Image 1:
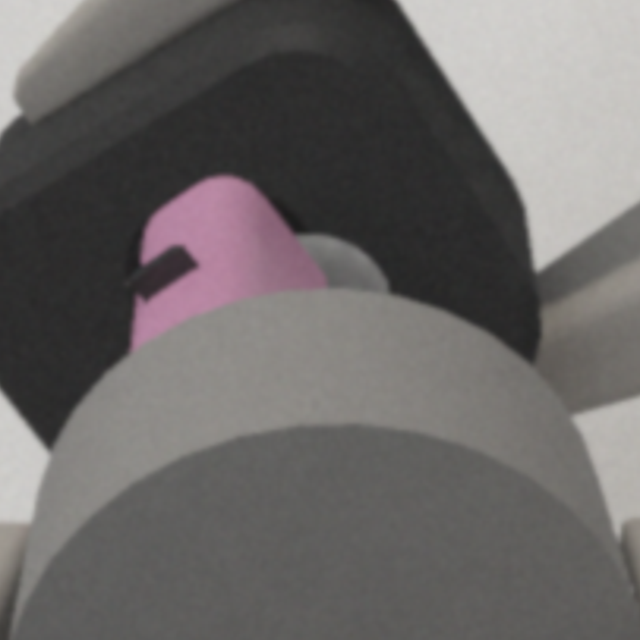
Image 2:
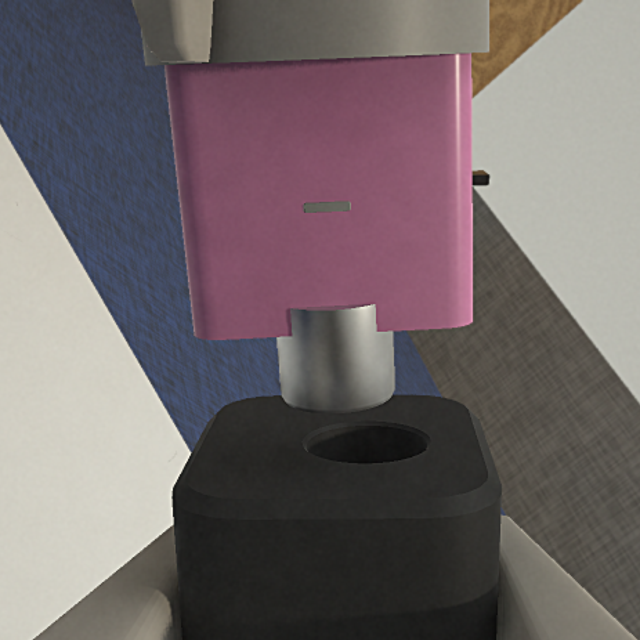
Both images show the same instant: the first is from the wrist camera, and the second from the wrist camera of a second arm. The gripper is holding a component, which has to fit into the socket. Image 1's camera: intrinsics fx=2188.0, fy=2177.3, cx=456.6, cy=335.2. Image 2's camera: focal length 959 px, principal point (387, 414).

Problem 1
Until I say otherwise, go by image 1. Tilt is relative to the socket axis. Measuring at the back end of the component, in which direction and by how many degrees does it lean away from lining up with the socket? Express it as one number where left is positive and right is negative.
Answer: -4°
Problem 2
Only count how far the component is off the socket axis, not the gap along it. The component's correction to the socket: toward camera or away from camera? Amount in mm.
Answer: Away from camera, 1.4 mm.
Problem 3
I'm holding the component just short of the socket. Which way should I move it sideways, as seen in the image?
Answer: Left.
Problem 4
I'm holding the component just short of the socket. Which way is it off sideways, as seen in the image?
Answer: Right.
